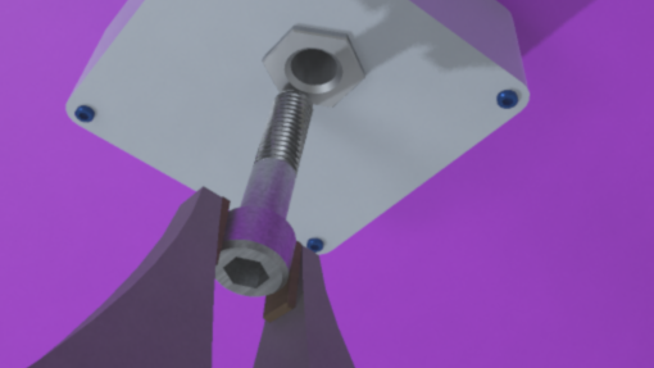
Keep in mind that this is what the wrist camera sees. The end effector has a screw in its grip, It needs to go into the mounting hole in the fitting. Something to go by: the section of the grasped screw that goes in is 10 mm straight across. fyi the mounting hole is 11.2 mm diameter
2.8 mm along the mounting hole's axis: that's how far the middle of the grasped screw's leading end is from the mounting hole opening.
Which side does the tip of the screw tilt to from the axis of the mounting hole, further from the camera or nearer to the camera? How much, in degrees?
3° further

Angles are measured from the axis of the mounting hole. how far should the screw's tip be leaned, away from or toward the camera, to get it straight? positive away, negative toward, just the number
-3°

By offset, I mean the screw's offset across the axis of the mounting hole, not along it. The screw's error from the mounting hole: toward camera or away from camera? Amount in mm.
Away from camera, 9.2 mm.

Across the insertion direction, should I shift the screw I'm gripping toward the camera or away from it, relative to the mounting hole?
I should shift it toward the camera.

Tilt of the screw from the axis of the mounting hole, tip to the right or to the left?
right

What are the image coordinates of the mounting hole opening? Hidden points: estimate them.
[313, 71]

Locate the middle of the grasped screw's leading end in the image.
[293, 105]

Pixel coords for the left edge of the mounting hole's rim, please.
[290, 67]

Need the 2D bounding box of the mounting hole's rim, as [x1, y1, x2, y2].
[290, 52, 337, 89]

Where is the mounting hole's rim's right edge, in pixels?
[336, 74]

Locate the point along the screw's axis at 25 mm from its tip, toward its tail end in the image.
[273, 176]

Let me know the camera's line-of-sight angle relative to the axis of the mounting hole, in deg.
39

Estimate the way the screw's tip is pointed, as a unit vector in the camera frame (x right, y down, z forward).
[0.16, -0.55, 0.82]

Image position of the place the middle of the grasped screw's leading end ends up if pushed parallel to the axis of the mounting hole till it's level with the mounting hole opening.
[294, 97]

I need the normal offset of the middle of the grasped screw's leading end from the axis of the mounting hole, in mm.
9.8
